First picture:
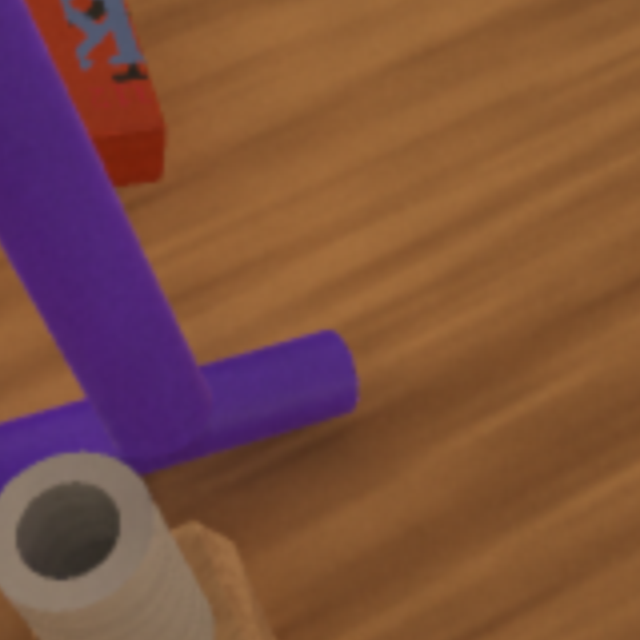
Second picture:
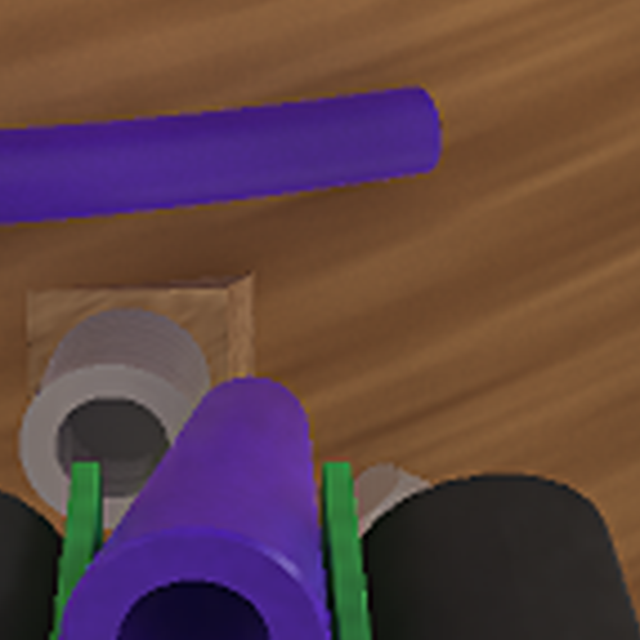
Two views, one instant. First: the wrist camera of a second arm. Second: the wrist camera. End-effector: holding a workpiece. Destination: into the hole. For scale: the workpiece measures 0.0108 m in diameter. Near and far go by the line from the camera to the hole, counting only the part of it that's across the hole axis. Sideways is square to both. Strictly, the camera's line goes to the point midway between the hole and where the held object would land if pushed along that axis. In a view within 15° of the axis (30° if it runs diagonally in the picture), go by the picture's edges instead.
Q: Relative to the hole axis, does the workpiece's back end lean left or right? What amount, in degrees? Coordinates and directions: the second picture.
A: left, 3°
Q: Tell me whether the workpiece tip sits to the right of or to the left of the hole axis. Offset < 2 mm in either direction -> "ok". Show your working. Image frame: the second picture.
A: Tip at (249, 430), hole at (112, 447)
Gap along the axis ≈ 6.8 mm
Pushed straight in, it lands at (249, 411)
Its miss has a component of 132.0 px right
Scale that way ≈ 10.47 px/mm
Offset = 132.0 / 10.47 = 12.6 mm
=> right
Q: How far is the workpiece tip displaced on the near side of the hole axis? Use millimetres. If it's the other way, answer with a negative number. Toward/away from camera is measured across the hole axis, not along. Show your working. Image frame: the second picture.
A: The second picture: tip at (249, 430), hole at (112, 447)
The first picture: tip at (159, 414), hole at (67, 530)
Let g be the gap along the axis, d the offset away from the second picture's camera, and s the offset to the right in the second picture
s ≈ 12.6 mm
In the second picture it looks -4.5 mm out along the axis: 0.3 g + 0.95 d - 0.11 s = -4.5
In the first picture it looks 4.7 mm out along the axis: 0.53 g - 0.81 d - 0.26 s = 4.7
Solving: g = 6.8 mm, d = -5.4 mm
=> 5.4
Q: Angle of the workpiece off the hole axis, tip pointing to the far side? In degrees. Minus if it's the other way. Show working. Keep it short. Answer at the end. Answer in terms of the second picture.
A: If it were straight, the workpiece would be seen about 16° from end-on
It's seen about 6° from end-on
Its back end leans 16 - 6 = 10° to the near side, so its tip points to the far side
=> 10
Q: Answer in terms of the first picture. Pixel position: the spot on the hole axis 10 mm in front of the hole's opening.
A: (37, 483)
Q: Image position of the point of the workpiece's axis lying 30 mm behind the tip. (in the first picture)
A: (43, 191)
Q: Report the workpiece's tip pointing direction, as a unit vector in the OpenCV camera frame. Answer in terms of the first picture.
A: [0.36, 0.52, 0.78]
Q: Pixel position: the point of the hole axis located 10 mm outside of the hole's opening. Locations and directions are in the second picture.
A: (104, 477)
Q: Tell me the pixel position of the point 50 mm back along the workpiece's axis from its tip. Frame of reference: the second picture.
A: (231, 501)
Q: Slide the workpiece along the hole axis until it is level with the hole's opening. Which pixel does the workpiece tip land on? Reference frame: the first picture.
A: (175, 448)
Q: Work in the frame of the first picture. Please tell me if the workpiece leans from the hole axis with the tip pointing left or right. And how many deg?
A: 0°
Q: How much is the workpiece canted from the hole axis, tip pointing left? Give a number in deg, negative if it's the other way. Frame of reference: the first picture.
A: 0
